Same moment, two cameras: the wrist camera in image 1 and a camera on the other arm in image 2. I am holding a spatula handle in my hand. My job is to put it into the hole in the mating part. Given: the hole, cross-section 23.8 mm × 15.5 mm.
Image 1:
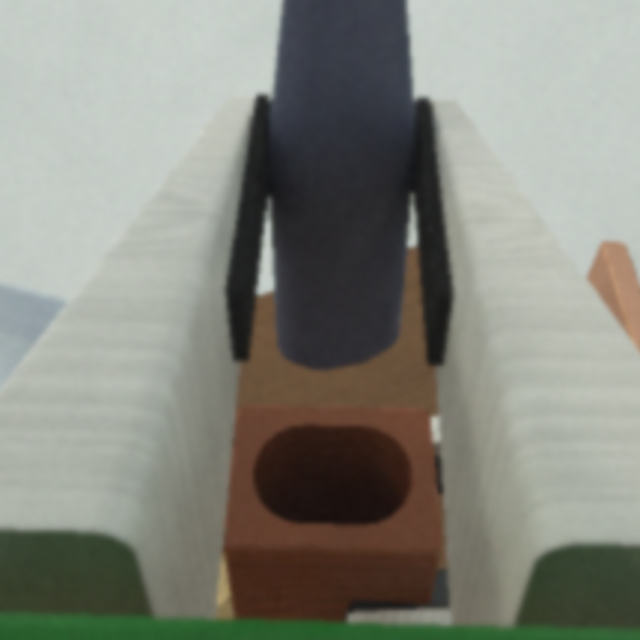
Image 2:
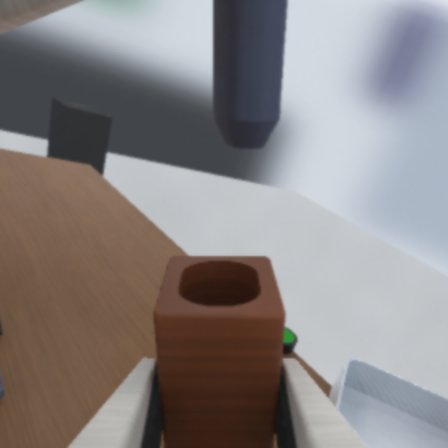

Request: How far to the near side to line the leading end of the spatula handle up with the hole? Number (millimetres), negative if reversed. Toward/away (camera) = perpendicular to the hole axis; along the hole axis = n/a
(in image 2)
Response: -0.4
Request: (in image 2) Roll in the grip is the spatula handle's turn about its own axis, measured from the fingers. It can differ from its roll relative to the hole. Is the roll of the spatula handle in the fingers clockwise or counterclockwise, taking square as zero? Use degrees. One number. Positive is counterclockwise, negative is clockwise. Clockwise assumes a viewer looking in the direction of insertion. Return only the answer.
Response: 14
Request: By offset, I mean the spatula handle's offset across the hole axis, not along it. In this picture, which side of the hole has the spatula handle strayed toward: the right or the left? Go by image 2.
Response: It has strayed toward the right.
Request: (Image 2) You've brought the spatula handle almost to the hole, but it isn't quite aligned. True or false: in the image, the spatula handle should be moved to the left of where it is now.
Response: True
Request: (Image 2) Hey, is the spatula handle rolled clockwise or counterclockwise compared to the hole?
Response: Counterclockwise
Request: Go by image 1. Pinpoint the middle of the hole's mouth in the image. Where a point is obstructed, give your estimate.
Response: [332, 472]
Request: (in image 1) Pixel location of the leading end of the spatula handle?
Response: [338, 352]
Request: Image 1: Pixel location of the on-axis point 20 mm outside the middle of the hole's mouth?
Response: [333, 394]
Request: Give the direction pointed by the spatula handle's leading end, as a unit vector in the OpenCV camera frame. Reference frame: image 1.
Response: [-0.01, 0.79, 0.61]
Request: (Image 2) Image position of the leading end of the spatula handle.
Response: [243, 145]
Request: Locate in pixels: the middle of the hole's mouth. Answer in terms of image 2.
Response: [219, 281]
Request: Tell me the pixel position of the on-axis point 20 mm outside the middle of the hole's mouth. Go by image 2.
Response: [220, 170]
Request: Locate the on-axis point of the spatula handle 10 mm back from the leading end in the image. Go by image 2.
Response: [246, 72]
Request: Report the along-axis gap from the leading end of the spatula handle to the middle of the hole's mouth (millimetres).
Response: 23.9 mm
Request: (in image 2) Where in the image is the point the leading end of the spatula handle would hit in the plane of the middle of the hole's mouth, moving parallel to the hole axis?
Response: [239, 282]
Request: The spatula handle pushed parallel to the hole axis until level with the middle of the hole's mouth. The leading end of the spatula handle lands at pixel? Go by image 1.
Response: [336, 448]
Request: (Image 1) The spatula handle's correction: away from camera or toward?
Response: Toward the camera.
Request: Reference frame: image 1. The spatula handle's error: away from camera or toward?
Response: Away from the camera.
